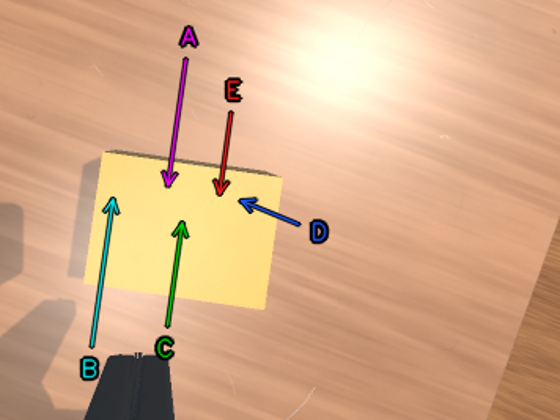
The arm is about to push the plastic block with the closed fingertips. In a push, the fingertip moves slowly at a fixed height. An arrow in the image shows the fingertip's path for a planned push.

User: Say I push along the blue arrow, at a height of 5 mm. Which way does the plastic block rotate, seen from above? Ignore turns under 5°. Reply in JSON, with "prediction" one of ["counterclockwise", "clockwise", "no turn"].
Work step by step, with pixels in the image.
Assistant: The push goes from (298, 224) to (241, 200).
In the image, it goes mostly left.
The center of mass is at (183, 222). Projected to the push's height, it's at (182, 216).
The push's line passes above the center of mass.
Pushing left, above the center of mass, turns it counterclockwise.
Answer: {"prediction": "counterclockwise"}
